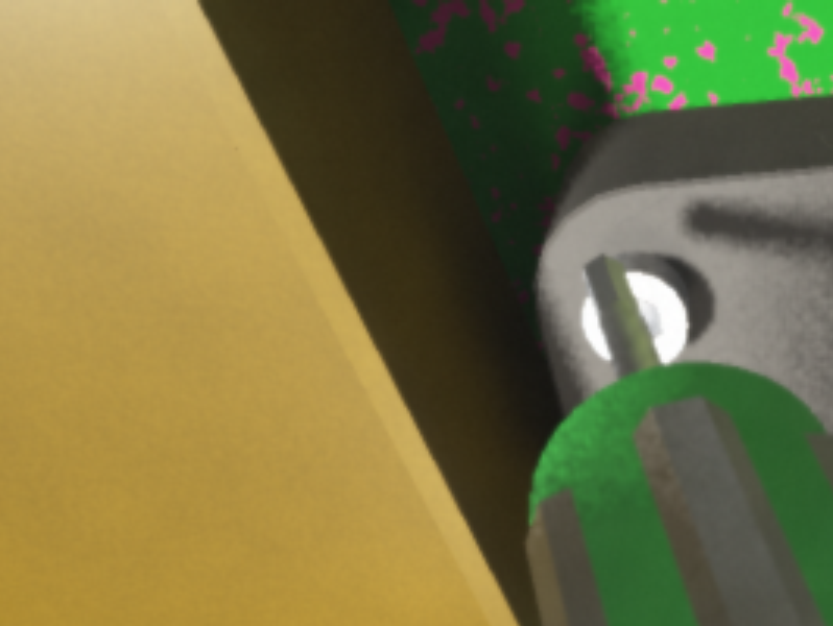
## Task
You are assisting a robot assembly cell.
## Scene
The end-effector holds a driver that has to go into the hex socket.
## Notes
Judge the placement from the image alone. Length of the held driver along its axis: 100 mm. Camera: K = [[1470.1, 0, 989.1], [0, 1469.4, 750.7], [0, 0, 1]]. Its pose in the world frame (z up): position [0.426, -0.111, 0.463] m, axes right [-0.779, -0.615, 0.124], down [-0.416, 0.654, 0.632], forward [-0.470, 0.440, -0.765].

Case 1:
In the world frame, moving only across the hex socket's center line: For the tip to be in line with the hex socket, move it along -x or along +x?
-x

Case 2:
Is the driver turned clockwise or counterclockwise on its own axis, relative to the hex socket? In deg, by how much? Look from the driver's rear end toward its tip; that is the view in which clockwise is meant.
6 degrees clockwise

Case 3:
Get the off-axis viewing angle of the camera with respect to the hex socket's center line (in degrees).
24

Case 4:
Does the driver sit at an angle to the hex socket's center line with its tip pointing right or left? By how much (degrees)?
13 degrees left

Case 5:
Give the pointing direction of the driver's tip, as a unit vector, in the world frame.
[0.19, 0.10, -0.98]

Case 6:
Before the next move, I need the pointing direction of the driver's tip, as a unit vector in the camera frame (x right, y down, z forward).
[-0.34, -0.63, 0.70]

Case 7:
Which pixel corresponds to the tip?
(603, 274)

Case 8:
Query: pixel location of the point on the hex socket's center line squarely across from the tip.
(628, 369)

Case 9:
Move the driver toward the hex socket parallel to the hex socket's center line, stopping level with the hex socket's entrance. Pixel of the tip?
(612, 230)

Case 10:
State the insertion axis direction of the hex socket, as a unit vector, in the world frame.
[0.00, 0.00, -1.00]

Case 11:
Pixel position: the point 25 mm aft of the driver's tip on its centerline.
(653, 407)

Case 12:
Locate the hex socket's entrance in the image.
(635, 322)

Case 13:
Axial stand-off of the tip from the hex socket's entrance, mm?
11 mm

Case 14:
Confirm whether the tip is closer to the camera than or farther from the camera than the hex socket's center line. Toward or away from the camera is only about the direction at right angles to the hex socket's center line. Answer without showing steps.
Closer

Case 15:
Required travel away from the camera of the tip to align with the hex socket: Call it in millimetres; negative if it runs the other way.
+8
